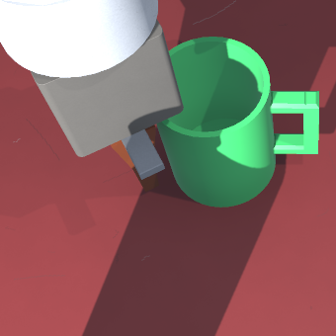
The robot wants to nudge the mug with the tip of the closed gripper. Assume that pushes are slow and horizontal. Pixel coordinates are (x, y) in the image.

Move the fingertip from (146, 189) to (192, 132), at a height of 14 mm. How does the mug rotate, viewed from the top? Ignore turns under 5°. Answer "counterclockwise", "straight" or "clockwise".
clockwise
